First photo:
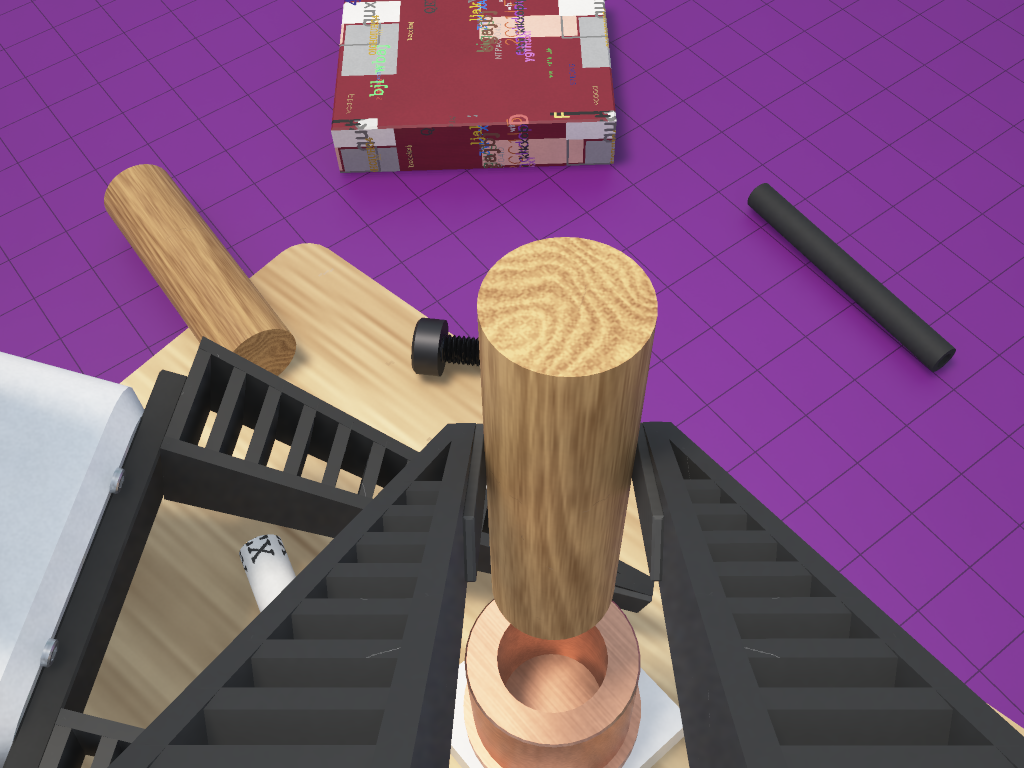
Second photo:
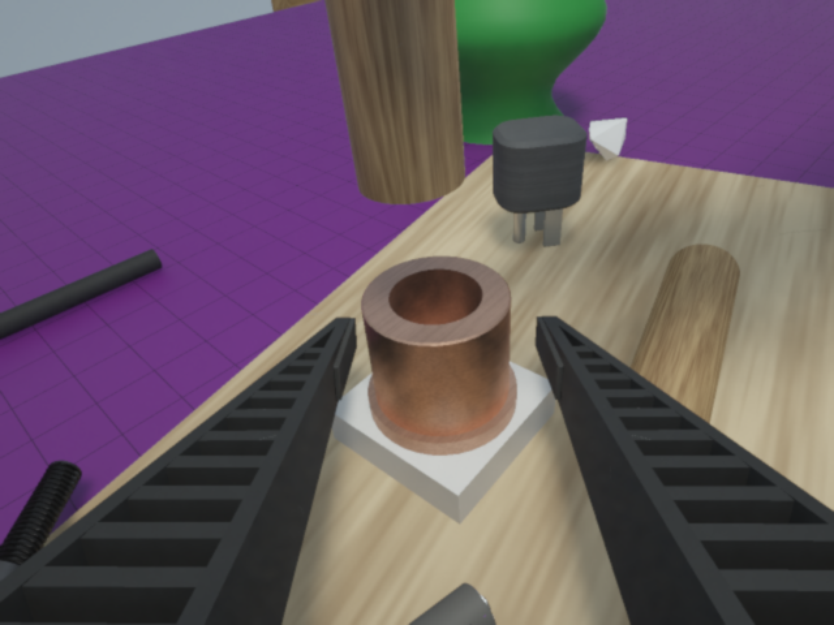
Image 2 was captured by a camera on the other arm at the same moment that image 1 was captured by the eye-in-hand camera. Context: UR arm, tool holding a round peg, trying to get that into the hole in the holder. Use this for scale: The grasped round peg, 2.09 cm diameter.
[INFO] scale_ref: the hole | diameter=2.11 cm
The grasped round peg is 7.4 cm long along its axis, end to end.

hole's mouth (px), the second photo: (435, 295)
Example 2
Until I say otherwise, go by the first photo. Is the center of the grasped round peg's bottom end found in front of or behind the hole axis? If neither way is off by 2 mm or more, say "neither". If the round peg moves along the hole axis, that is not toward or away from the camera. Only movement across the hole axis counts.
behind
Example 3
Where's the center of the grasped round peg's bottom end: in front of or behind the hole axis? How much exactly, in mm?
behind, 3 mm
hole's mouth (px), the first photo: (552, 657)
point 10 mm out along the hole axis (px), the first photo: (552, 638)
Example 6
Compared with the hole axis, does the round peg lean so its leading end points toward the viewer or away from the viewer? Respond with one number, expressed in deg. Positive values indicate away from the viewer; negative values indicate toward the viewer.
-2
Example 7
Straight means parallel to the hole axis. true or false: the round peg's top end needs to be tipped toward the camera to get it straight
true
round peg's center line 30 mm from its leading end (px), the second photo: (391, 10)
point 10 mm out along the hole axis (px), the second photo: (432, 257)
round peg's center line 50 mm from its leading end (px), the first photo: (561, 420)
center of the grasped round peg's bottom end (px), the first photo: (552, 582)
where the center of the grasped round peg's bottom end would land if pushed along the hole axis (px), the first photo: (552, 642)
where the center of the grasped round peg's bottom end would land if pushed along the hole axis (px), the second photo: (422, 297)
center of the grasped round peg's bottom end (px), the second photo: (411, 179)
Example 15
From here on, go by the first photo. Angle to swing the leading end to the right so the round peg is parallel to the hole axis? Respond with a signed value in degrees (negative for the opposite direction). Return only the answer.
1
